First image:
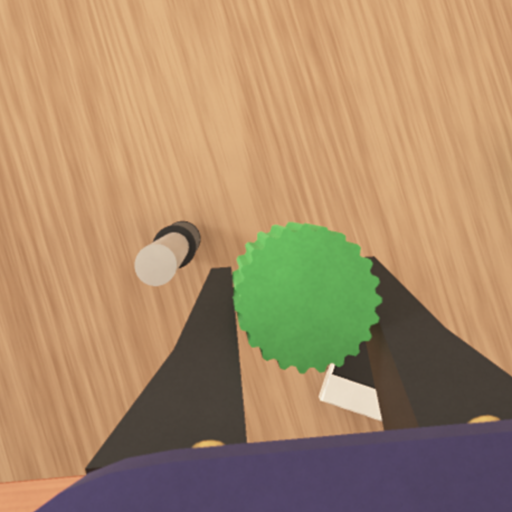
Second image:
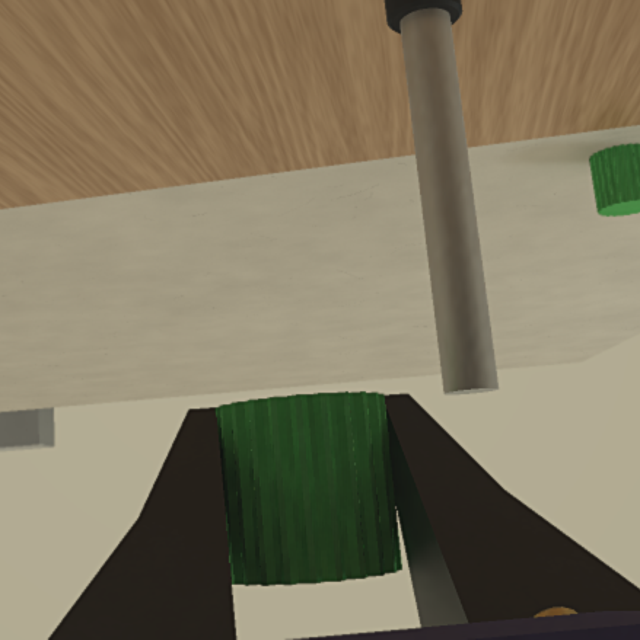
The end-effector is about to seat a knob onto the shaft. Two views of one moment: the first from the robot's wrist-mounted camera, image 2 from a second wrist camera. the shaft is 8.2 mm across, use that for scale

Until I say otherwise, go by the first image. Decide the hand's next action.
Move the knob 27 mm left and 4 mm up in the image. Then slide it straight on.
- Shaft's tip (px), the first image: (155, 264)
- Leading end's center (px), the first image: (293, 283)
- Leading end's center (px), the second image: (299, 401)
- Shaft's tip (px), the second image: (471, 391)
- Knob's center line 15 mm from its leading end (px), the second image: (308, 508)
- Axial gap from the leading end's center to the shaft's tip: 0 mm
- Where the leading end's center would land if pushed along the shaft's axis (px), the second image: (299, 400)
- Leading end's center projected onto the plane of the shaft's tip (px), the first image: (292, 283)
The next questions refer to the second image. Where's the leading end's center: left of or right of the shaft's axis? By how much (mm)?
25 mm left
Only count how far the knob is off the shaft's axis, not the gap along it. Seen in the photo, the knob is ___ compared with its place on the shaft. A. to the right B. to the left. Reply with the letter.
B
